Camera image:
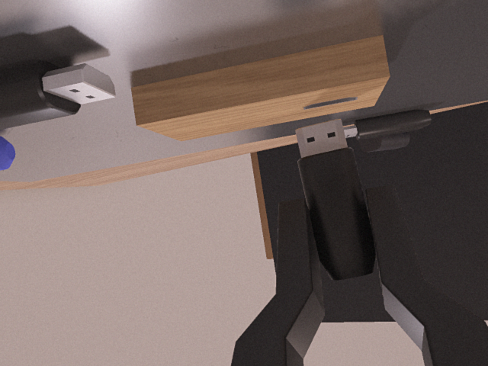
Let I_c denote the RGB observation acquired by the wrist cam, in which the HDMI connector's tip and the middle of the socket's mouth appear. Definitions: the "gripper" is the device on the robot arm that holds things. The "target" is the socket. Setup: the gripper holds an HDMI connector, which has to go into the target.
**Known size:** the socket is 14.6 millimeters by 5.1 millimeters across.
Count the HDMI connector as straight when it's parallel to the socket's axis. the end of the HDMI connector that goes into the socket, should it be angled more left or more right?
right

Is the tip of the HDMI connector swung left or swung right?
It's swung left.

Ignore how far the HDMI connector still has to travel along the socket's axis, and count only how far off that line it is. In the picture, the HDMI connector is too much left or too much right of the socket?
Too much left

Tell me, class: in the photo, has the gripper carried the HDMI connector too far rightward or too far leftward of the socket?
It has carried it too far leftward.

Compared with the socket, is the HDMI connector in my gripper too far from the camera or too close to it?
It's too far from the camera.

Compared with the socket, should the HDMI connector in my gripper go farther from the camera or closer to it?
It should go closer to the camera.

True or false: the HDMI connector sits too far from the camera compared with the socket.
True
